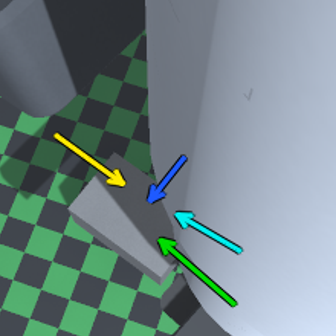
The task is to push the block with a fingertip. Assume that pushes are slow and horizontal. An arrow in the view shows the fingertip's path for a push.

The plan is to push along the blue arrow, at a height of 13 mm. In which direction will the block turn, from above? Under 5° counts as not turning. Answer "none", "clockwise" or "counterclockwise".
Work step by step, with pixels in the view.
The push goes from [183, 158] to [150, 200].
In the view, it goes mostly down.
The center of mass is at [137, 220].
The push's line passes through the center of mass.
Pushing down, through the center of mass, slides it with almost no turn.
Answer: none
